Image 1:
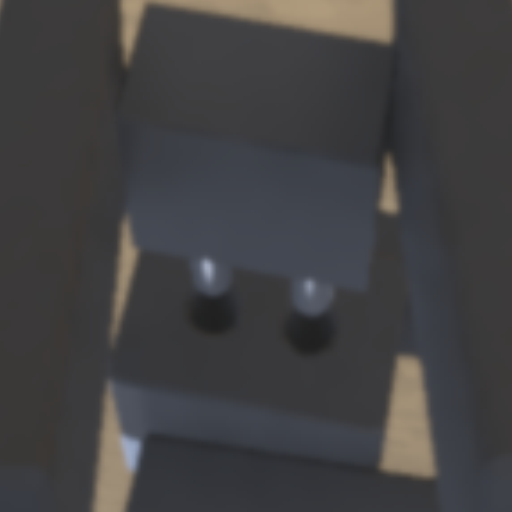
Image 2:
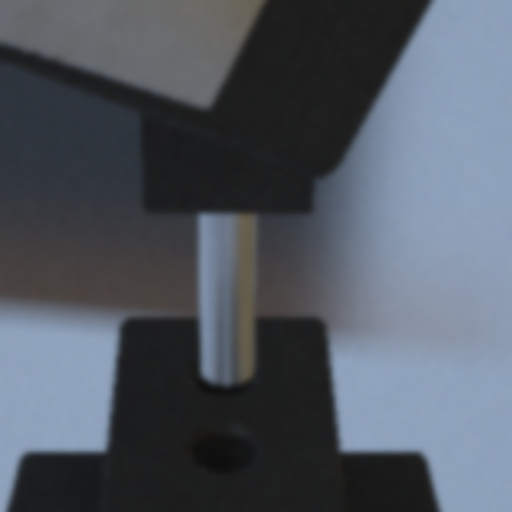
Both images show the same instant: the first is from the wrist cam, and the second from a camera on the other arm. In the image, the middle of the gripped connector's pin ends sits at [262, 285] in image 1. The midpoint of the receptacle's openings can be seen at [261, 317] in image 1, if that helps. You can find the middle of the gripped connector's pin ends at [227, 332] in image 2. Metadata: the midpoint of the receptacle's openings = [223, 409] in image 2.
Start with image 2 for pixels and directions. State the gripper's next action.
It's lined up and straight, so guide it straight in.
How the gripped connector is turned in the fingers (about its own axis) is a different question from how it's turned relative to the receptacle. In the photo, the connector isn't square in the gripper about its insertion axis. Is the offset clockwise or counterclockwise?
Clockwise
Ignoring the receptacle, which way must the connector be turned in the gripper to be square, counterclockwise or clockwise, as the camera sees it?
It must be turned counterclockwise in the gripper.
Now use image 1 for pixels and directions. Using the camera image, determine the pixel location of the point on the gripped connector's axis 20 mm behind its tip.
[259, 170]
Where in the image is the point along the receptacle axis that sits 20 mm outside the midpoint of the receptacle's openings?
[259, 212]
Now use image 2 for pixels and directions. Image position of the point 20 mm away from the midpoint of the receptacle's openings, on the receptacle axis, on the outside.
[223, 132]
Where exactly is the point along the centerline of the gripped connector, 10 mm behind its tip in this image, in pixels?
[227, 192]
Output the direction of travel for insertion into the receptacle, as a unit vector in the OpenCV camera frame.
[0.00, 0.84, 0.55]
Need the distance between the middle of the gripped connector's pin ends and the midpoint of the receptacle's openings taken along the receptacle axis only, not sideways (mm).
6 mm
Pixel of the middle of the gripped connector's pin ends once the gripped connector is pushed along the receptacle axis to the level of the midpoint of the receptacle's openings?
[227, 409]
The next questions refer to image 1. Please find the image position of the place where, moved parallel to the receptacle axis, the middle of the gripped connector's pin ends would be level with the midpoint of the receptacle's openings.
[262, 314]
